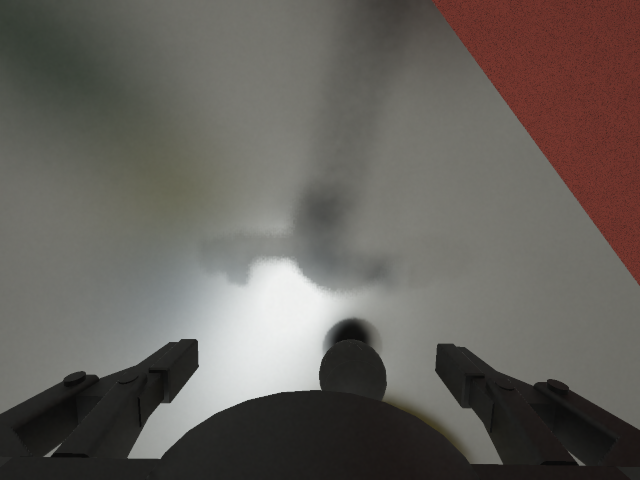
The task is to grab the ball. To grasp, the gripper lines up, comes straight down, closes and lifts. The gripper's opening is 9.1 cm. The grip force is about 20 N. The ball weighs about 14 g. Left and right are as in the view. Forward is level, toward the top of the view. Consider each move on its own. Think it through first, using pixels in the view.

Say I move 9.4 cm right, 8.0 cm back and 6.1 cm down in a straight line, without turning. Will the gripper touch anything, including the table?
Path of the gripper's tip: (317, 355) to (460, 416)
Height above the table: 5.1 cm to -1.0 cm
After 6.9 cm, a finger hits the ball at (320, 384).
Answer: Yes

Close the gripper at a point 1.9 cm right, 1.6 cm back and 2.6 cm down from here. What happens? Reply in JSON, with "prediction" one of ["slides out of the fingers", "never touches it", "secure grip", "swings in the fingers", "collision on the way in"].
Open fingertips: (264, 353) and (448, 356)
Their height above the table: 2.5 cm
Way in: clear.
The fingers overlap it by 0.6 cm from their tips.
They meet a corner or a slope.
That's too steep for friction to hold.
Answer: {"prediction": "slides out of the fingers"}
